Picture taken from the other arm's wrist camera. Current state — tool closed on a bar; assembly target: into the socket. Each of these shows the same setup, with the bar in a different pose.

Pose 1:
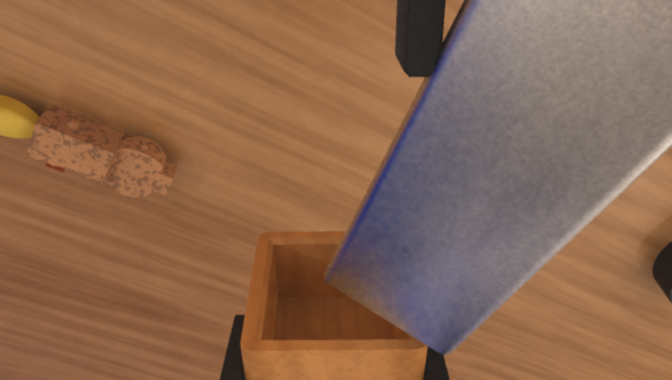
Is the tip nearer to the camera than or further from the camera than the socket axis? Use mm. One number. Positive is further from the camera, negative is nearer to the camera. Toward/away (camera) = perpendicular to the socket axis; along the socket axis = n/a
-0.6
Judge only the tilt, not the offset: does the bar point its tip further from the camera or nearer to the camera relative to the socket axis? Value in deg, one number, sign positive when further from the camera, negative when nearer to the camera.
14
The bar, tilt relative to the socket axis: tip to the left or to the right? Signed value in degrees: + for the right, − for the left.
-17
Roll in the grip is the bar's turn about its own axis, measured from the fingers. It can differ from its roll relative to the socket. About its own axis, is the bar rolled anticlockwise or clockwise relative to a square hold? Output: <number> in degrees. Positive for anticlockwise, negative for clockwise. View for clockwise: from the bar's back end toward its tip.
-28
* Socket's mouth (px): [333, 283]

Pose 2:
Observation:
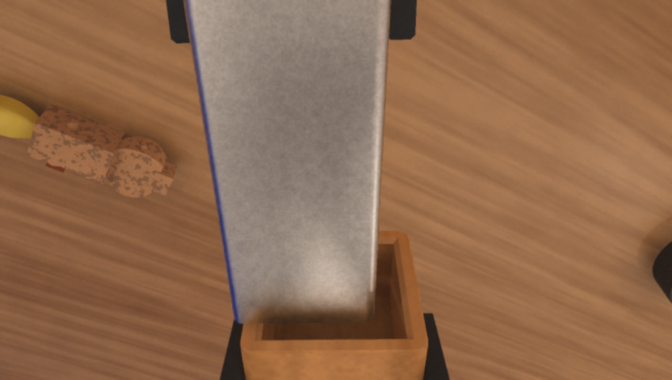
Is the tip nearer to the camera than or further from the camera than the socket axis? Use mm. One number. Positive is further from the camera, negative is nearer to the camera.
3.0
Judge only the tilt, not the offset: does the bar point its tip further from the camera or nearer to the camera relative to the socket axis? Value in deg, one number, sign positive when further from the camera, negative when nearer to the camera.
0
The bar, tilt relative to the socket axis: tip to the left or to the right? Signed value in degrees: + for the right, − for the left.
0
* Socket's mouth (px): [333, 283]

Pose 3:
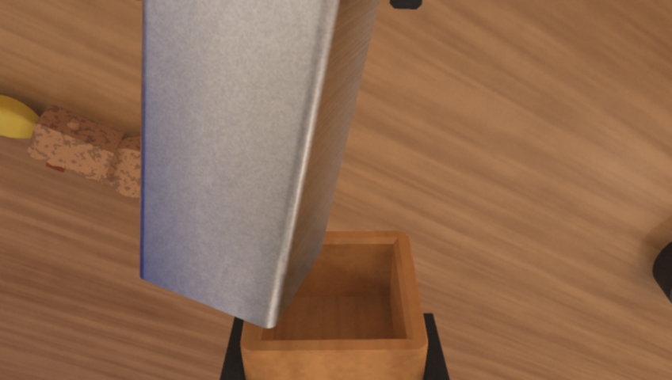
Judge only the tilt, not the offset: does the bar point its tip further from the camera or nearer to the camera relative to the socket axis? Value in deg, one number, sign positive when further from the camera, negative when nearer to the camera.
-1
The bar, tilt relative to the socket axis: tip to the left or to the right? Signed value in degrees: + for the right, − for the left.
-12
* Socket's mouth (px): [333, 283]

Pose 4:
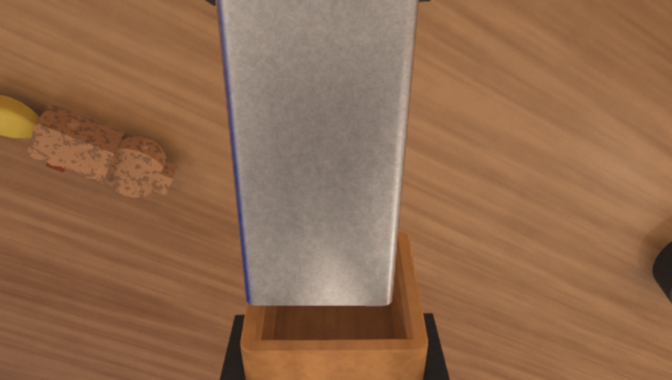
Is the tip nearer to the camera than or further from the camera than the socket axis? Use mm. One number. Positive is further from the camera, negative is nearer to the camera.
1.3
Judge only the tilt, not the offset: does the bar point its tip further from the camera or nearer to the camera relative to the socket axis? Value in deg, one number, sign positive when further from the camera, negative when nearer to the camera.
-3
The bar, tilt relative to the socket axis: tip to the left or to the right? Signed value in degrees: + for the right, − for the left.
-1
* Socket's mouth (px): [333, 283]

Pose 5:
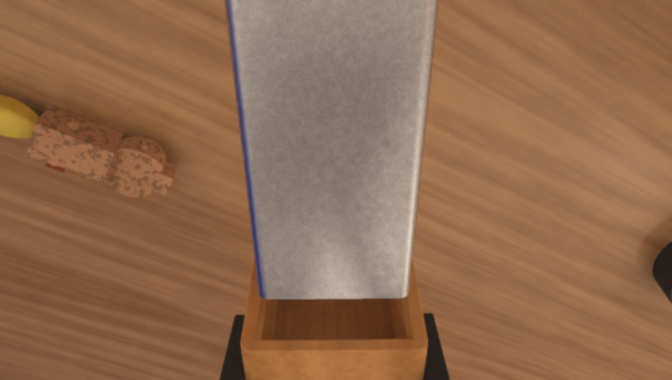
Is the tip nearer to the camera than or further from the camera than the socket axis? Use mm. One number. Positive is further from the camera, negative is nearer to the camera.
0.0
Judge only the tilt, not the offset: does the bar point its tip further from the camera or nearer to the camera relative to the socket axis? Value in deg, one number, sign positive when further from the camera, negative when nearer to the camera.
0
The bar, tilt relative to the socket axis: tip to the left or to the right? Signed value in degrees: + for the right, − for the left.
0
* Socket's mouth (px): [333, 283]

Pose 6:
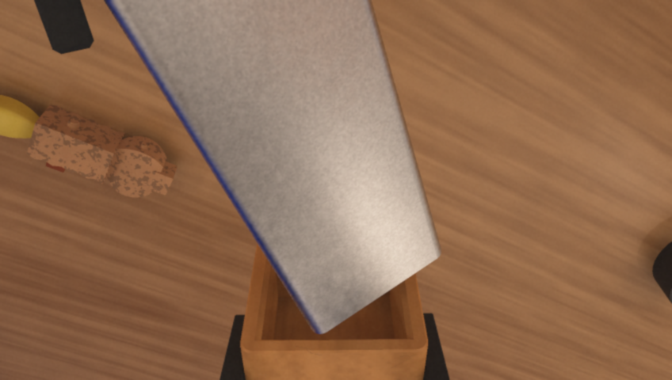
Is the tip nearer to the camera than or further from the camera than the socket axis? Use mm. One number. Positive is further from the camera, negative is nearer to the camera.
-2.6
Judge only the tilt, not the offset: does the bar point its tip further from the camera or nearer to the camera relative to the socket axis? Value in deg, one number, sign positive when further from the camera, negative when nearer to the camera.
9
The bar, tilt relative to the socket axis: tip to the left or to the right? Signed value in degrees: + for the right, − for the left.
17
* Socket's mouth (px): [333, 283]

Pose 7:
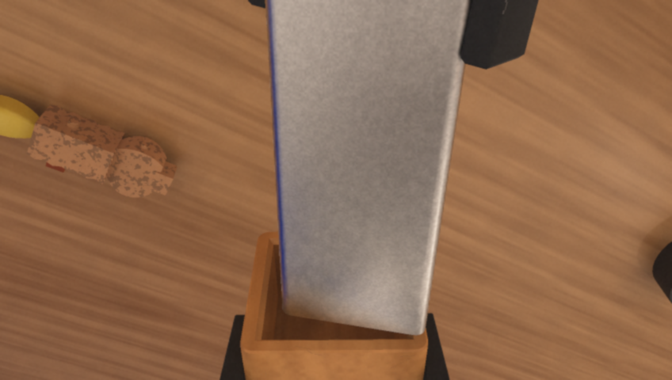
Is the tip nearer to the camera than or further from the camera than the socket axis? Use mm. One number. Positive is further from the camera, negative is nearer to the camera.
0.2
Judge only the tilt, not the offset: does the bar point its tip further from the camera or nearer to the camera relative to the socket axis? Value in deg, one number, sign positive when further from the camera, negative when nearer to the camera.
-1
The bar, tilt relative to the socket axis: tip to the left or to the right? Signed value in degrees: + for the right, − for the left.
-1
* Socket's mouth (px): [333, 283]

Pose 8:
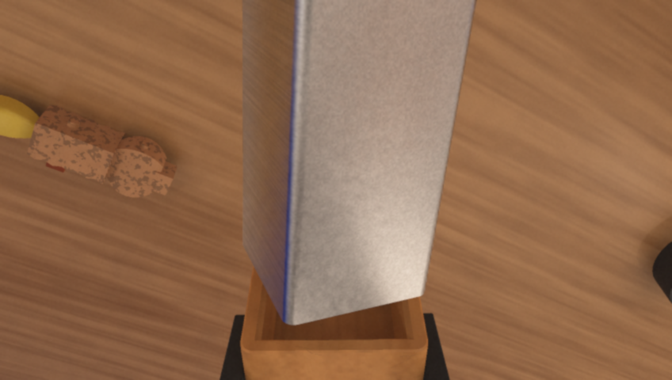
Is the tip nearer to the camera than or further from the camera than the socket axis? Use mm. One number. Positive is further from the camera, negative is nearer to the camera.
-5.7
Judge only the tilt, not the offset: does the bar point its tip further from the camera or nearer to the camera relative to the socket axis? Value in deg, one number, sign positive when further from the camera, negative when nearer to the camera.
-8
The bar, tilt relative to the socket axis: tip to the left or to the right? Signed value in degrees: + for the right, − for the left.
-4
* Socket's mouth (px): [333, 283]
